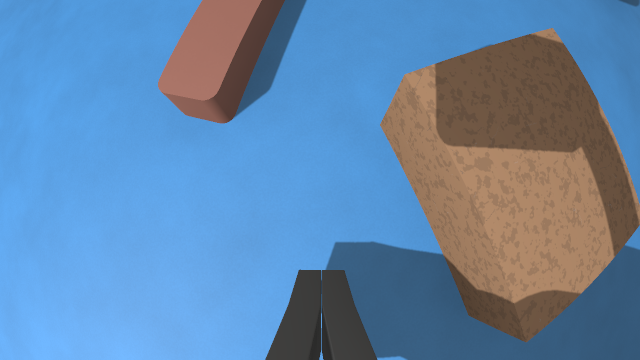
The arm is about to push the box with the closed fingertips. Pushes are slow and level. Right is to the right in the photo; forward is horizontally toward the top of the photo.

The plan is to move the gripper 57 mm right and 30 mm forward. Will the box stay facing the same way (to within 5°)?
Yes.

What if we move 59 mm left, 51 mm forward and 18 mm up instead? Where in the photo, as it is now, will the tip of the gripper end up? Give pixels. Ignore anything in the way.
(145, 137)
